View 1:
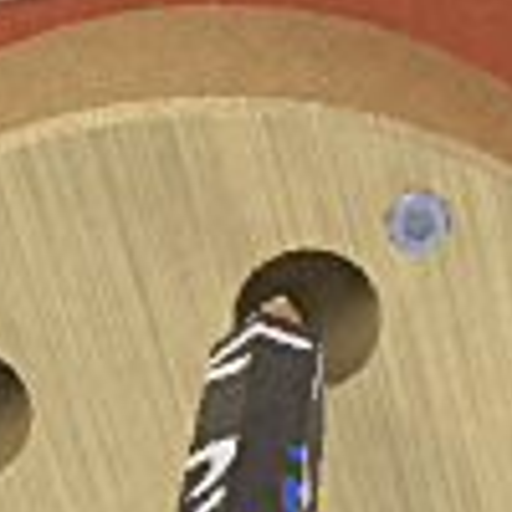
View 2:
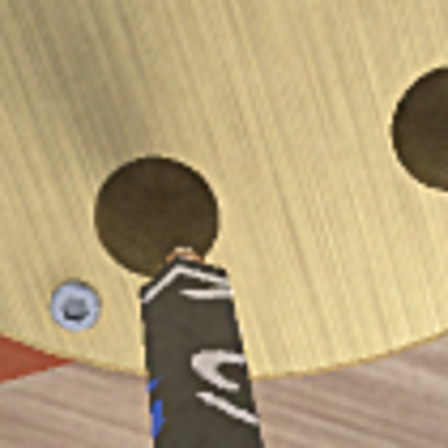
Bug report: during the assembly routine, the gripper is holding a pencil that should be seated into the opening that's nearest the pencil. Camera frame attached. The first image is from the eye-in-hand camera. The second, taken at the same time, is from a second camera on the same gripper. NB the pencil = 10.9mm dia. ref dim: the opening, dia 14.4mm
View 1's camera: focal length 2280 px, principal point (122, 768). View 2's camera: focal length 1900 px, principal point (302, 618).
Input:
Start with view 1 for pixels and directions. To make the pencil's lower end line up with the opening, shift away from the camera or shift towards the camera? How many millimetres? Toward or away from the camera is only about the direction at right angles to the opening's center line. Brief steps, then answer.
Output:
View 1: leading end at (280, 301), opening at (306, 321)
View 2: leading end at (180, 251), opening at (156, 218)
Let g be the gap along the axis, d the offset away from view 1's camera, and s the offset to the right in view 1
s ≈ -2.3 mm
In view 1 it looks -2.1 mm out along the axis: 0.35 g + 0.94 d + 0.01 s = -2.1
In view 2 it looks 3.3 mm out along the axis: 0.33 g - 0.91 d + 0.24 s = 3.3
Solving: g = 2.8 mm, d = -3.2 mm
Answer: Away, 3.2 mm
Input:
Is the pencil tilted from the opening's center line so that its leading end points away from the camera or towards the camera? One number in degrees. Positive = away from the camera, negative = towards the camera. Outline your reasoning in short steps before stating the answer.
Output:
If it were straight, the pencil would be seen about 20° from end-on
It's seen about 21° from end-on
Its tail end leans 21 - 20 = 1° away from the camera, so its leading end points towards the camera
Answer: -1
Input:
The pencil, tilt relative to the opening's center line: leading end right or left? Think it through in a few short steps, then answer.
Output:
Leading end at (280, 301)
30 mm back along its center line: (260, 430)
If it were straight, that would be at (288, 427)
The difference has a component of 28.3 px left
At about 12.11 px/mm, that's 28.3 / 12.11 = 2.3 mm
Its tail end leans asin(2.3 / 30) = 4° that way, so its leading end points right
Answer: Right
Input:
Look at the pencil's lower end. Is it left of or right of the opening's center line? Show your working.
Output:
Leading end at (280, 301), opening at (306, 321)
Gap along the axis ≈ 2.7 mm
Pushed straight in, it lands at (280, 291)
Its miss has a component of 24.4 px left
Scale that way ≈ 10.54 px/mm
Offset = 24.4 / 10.54 = 2.3 mm
Answer: Left
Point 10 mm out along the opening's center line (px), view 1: (310, 360)
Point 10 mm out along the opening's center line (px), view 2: (153, 248)
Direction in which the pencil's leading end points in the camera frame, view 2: [-0.11, -0.50, 0.86]
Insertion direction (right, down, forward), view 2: [-0.03, -0.52, 0.86]
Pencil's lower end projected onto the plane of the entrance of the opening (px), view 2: (181, 242)
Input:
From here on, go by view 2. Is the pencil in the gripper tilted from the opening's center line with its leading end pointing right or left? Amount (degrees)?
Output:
Left, 4°
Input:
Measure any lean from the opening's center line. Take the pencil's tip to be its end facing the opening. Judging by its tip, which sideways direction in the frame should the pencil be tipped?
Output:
Right
